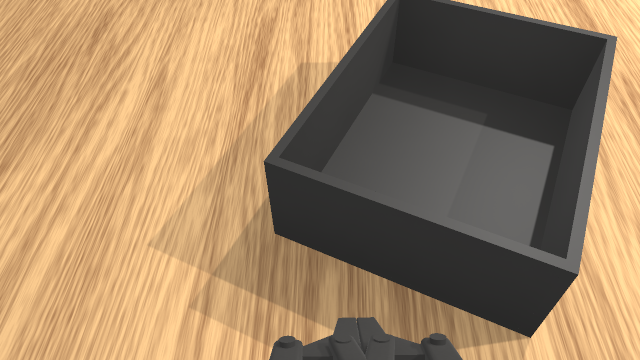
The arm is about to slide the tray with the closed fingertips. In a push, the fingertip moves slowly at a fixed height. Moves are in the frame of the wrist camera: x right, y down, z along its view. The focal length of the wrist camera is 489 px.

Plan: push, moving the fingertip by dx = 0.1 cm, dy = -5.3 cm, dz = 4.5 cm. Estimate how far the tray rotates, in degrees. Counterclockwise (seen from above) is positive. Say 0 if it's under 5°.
-13

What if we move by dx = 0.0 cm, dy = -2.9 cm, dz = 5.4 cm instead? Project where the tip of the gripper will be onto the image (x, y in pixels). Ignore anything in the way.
(347, 229)

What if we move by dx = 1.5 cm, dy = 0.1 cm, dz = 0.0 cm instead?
(403, 343)
